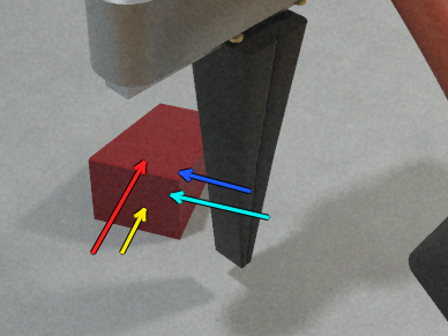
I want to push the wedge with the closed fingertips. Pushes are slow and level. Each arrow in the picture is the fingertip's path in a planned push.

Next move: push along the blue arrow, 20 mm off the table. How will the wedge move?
It slides, and turns clockwise by about 10° (seen from above).
